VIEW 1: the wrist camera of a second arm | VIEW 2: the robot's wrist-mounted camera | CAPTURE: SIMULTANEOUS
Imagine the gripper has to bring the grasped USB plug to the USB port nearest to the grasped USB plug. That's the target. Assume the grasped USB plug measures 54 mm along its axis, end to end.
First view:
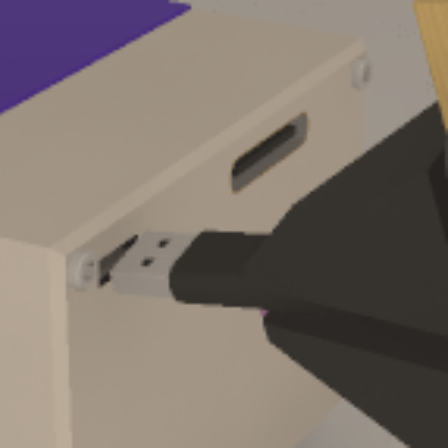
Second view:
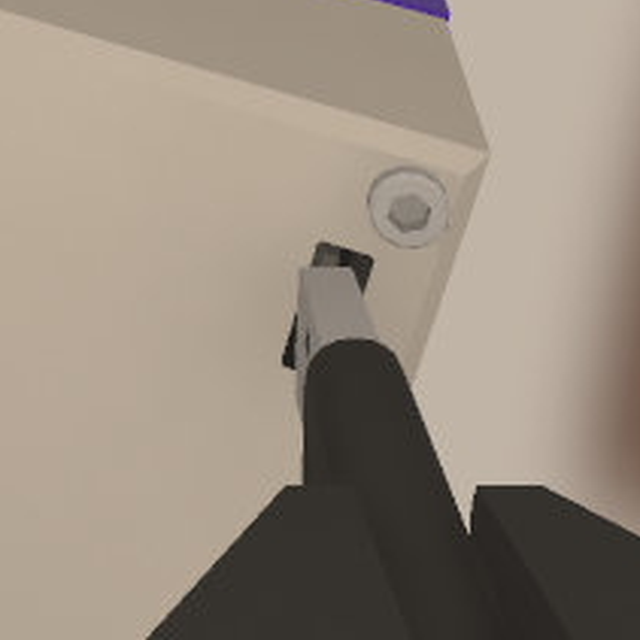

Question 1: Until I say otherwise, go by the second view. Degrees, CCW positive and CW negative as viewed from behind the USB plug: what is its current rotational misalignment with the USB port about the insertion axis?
14°

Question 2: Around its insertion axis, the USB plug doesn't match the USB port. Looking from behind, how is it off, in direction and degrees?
Counter-clockwise by 14°

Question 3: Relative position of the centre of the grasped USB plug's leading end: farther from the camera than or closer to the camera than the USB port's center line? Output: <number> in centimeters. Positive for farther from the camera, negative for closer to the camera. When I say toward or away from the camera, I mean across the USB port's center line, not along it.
0.1

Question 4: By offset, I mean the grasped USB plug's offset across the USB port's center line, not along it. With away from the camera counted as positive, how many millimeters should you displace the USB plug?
-1 mm

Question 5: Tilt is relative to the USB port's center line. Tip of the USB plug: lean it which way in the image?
Right

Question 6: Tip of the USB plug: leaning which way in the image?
Left

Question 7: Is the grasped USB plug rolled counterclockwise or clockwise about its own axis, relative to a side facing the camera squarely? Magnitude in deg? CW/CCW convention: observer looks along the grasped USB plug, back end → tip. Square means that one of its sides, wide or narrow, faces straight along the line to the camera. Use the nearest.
17° clockwise
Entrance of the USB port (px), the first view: x=118, y=260
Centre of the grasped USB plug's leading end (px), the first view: x=130, y=261
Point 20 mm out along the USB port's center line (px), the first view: x=224, y=285
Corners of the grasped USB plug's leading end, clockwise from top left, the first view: x=144, y=229, x=152, y=251, x=116, y=294, x=107, y=272
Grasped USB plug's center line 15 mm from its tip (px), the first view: x=206, y=267
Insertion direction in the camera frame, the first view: [-0.91, -0.17, 0.39]
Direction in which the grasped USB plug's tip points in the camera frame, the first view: [-0.88, -0.02, 0.48]
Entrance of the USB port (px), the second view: x=326, y=312
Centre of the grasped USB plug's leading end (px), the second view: x=323, y=331
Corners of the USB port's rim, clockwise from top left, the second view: x=318, y=239, x=375, y=257, x=335, y=383, x=279, y=365
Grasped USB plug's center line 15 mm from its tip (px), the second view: x=358, y=451
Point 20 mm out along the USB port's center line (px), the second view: x=323, y=470
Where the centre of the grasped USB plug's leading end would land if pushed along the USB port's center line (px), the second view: x=323, y=319
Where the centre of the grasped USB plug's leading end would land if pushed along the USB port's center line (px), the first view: x=120, y=259

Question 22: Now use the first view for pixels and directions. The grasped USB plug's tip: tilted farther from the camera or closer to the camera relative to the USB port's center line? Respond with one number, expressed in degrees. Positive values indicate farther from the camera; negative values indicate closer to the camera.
7

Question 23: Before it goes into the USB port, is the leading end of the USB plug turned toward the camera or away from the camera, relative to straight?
away
